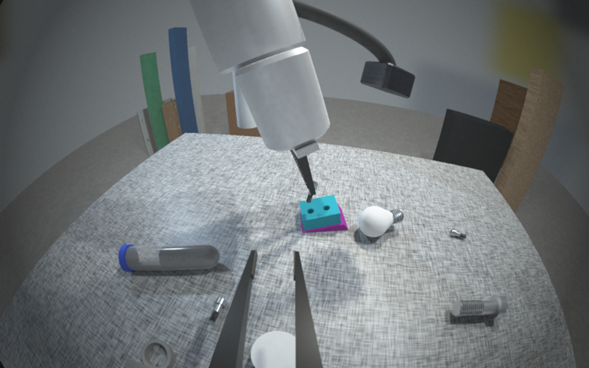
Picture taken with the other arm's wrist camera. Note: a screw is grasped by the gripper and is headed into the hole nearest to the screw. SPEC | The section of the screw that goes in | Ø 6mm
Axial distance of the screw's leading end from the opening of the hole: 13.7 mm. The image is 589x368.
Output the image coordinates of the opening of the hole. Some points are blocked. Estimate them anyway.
x=310, y=210
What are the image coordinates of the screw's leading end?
x=308, y=201
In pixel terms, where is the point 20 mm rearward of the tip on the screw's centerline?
x=313, y=185
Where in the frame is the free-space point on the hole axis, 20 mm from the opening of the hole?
x=307, y=197
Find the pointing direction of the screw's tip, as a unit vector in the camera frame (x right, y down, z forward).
[-0.24, 0.86, 0.45]
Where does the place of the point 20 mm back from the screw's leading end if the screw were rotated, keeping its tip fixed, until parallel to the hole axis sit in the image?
x=304, y=186
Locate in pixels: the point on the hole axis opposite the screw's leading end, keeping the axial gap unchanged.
x=308, y=201
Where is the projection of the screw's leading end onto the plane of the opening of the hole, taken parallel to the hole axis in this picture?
x=310, y=210
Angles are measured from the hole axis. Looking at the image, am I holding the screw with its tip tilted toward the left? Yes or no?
Yes
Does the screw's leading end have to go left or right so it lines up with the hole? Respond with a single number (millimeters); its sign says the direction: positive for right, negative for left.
0.5
